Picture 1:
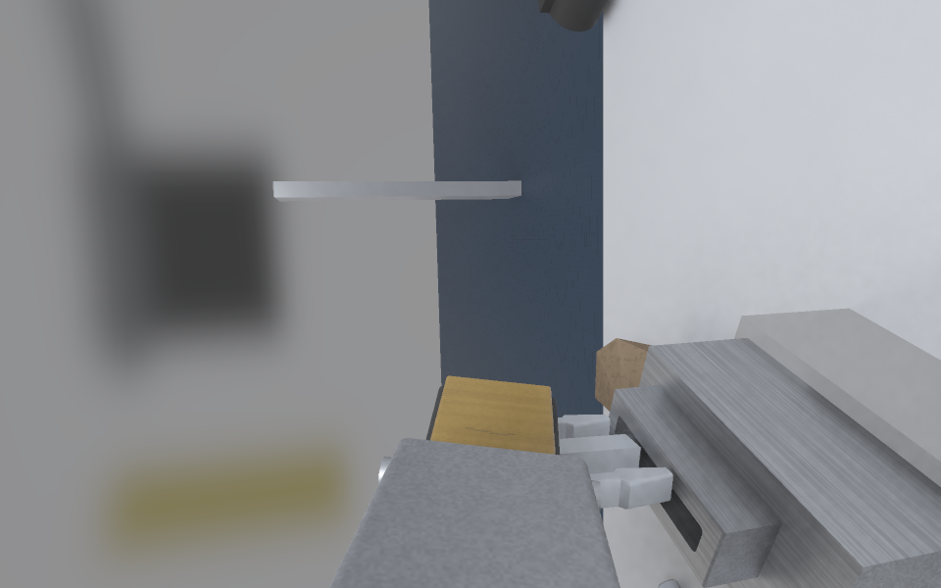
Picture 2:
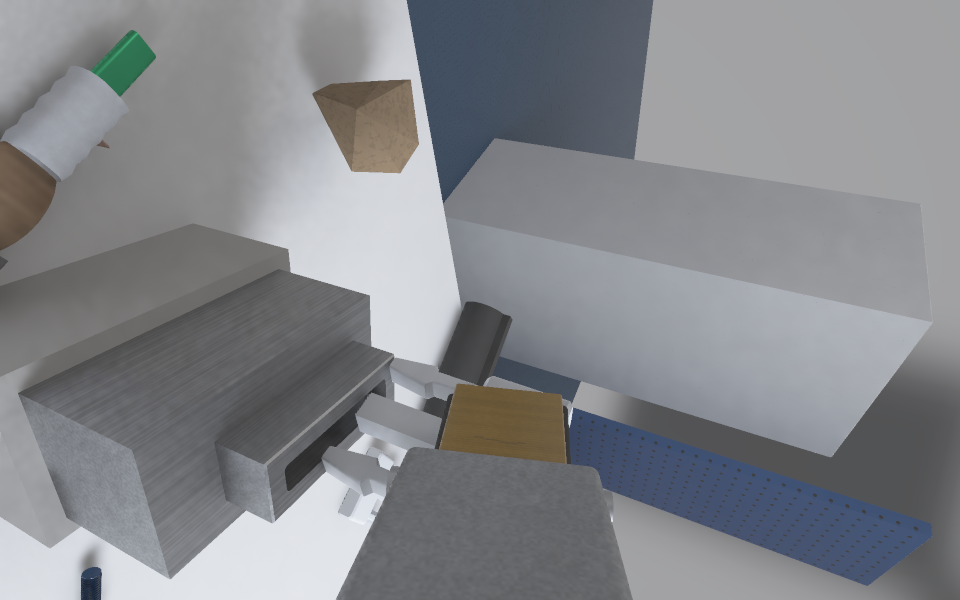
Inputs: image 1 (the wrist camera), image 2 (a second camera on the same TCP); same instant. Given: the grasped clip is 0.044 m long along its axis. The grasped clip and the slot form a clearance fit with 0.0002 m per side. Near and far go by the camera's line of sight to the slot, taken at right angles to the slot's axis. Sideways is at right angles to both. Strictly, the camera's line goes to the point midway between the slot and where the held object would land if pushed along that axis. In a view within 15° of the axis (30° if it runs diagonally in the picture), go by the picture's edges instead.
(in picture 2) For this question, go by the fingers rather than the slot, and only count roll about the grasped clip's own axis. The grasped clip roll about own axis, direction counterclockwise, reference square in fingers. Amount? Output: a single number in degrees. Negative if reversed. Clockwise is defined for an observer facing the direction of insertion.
15.8
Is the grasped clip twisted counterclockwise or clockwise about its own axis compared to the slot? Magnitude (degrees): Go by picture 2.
15.8° counterclockwise
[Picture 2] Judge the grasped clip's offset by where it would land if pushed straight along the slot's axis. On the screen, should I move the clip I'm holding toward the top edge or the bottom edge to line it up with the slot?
bottom
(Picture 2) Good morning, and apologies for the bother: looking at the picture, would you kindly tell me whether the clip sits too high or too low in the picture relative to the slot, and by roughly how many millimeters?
Too high, by 5 mm
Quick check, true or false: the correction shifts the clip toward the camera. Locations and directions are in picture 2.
True
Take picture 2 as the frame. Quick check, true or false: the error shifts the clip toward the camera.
False
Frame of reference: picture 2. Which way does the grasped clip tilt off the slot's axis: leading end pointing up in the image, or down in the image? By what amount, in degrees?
0.1° up
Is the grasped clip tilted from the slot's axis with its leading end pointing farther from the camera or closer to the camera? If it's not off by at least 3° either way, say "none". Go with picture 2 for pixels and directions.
none
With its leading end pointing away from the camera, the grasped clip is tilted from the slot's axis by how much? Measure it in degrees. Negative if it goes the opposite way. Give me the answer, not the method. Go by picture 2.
-2.4
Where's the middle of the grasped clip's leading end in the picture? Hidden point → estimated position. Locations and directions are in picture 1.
(633, 452)
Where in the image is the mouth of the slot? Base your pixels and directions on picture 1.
(652, 476)
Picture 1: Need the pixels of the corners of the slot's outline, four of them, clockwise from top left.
(618, 414), (703, 530), (694, 554), (613, 435)
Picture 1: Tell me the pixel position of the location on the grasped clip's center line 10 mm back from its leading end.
(593, 456)
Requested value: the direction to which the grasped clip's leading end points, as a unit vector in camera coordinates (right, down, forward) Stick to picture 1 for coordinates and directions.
[0.97, -0.01, 0.23]
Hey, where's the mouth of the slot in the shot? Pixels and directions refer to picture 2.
(341, 429)
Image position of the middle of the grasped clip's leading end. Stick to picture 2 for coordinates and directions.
(363, 411)
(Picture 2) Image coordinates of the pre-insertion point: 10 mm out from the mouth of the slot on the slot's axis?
(380, 444)
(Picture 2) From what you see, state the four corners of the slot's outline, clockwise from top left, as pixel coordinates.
(284, 468), (385, 377), (386, 399), (287, 493)
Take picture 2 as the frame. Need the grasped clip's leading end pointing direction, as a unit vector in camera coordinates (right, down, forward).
[-0.91, -0.26, 0.32]
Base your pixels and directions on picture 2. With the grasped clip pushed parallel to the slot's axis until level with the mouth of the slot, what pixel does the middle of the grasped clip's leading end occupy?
(362, 410)
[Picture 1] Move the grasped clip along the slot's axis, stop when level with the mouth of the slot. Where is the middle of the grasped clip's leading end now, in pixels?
(635, 452)
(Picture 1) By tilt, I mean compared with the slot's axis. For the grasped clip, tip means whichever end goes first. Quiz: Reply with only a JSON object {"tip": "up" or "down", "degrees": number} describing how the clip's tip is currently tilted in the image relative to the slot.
{"tip": "down", "degrees": 2.4}
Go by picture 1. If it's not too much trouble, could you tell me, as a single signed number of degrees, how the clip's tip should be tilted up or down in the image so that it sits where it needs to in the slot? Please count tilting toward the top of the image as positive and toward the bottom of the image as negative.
+2.4°
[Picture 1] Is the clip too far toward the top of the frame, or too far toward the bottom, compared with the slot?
Too far toward the top
